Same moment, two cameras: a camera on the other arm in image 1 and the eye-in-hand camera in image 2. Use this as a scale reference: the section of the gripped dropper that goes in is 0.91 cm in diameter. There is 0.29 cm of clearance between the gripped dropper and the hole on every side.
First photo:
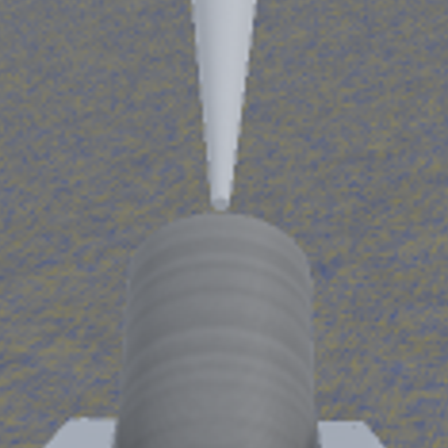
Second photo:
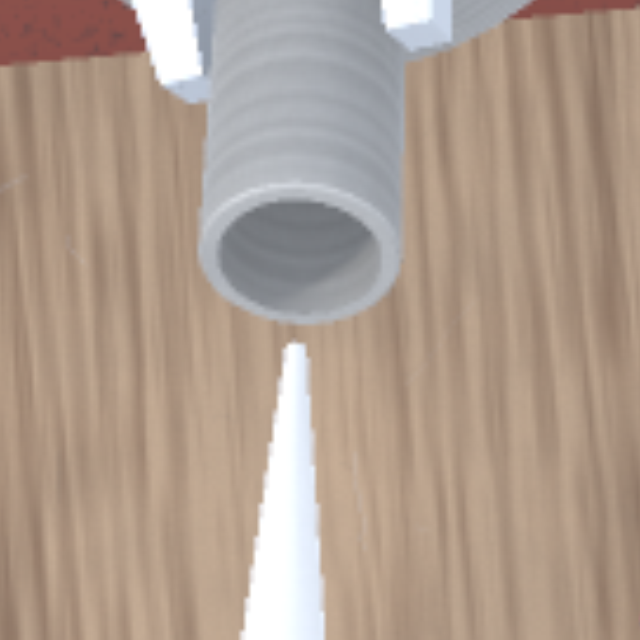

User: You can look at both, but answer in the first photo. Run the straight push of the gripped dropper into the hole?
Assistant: Yes. It's lined up and straight, so push it straight in.
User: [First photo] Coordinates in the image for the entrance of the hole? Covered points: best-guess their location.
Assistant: [219, 276]
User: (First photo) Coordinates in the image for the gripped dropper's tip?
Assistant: [220, 204]
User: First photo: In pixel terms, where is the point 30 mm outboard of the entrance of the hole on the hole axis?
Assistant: [222, 83]
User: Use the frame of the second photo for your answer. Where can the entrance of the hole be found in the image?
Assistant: [300, 258]
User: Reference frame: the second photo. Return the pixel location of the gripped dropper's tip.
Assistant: [296, 349]
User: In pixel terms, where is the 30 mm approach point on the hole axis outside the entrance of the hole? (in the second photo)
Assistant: [288, 526]
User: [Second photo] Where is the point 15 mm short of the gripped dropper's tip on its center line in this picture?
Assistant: [290, 484]
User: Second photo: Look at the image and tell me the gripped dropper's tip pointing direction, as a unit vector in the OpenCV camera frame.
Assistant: [0.00, -0.87, 0.50]
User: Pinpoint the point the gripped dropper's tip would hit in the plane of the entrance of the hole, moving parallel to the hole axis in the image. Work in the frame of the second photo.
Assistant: [300, 258]
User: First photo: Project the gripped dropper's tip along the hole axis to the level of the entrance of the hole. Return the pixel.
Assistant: [219, 276]
